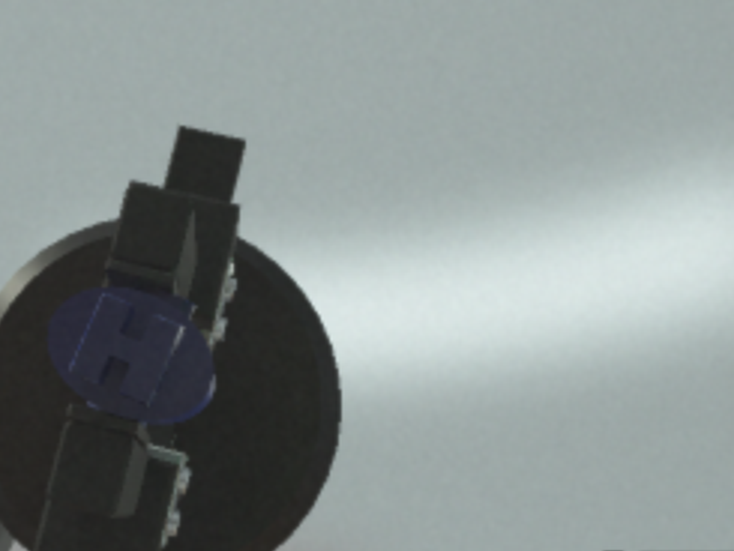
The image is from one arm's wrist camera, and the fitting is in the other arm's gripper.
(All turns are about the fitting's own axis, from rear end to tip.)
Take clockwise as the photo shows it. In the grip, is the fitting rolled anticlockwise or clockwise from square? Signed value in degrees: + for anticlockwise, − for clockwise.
-10
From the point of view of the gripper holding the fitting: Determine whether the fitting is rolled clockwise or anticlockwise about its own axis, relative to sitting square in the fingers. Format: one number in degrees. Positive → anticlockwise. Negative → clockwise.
10
